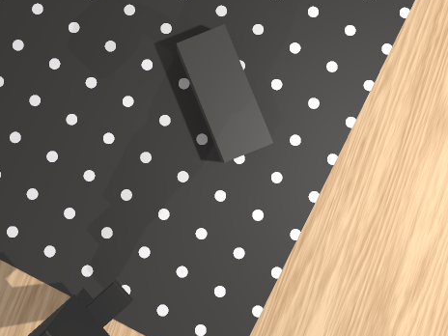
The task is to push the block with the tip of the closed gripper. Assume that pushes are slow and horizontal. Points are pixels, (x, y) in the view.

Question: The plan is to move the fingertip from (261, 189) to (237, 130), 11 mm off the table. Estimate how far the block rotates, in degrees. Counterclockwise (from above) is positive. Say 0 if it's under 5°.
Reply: 0
